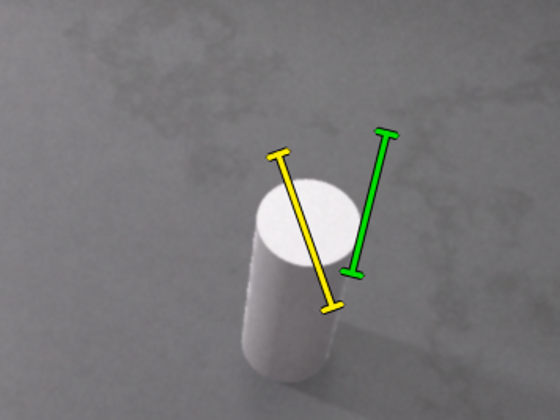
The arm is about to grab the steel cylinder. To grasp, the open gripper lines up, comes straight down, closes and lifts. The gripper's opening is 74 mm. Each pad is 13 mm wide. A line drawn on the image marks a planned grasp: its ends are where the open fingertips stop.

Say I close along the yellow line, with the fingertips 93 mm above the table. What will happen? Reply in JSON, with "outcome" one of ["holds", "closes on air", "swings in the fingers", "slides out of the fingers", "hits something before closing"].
{"outcome": "holds"}
